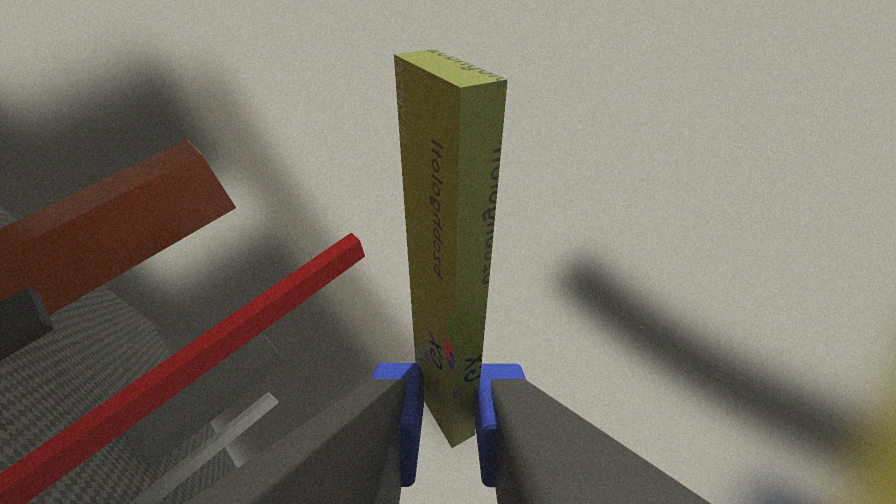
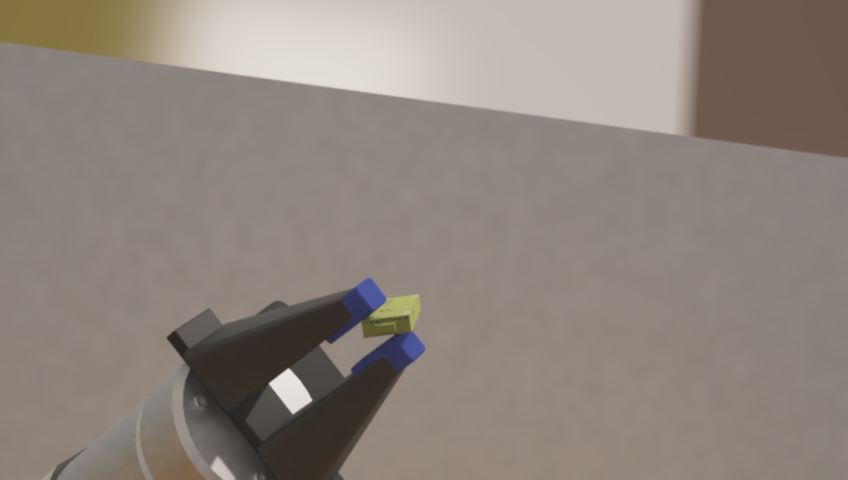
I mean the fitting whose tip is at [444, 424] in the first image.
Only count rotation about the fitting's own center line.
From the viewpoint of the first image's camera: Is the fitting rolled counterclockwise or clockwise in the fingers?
Counterclockwise
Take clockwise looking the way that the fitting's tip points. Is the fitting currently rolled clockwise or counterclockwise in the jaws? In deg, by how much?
Counterclockwise, 30.3°
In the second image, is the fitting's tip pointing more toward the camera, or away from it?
Toward
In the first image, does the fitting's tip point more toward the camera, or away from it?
Away
